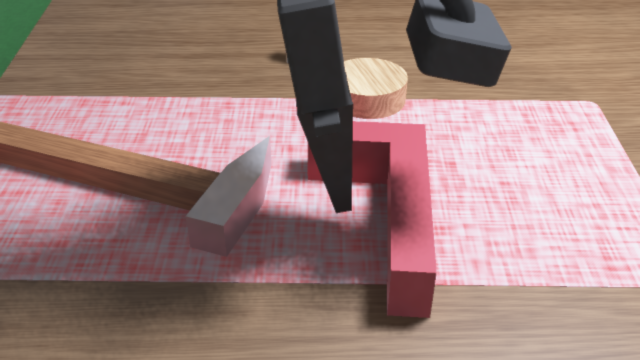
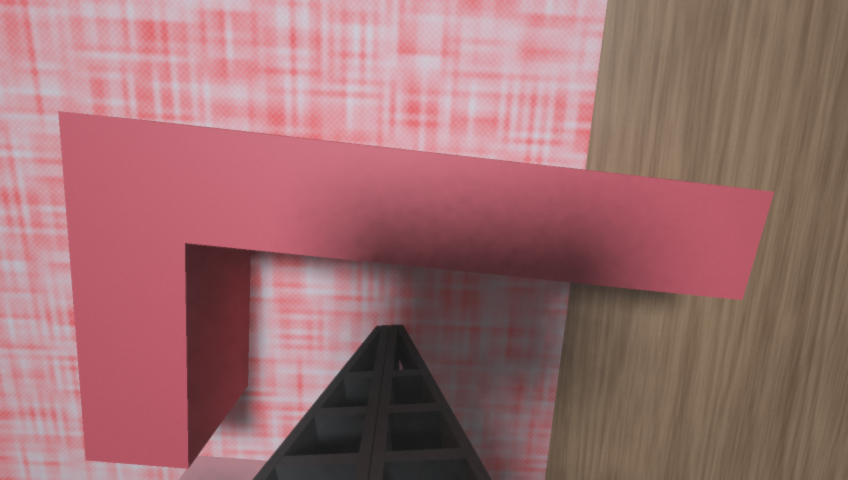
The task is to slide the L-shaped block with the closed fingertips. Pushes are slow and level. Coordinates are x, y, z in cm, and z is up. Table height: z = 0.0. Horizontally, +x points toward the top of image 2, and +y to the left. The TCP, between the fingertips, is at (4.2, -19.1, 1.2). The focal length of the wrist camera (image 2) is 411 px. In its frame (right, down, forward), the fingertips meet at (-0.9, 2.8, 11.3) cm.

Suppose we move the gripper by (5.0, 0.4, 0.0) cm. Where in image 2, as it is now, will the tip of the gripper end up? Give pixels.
(372, 154)

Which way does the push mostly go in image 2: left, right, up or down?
up

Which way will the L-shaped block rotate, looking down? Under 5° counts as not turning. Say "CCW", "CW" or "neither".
CCW
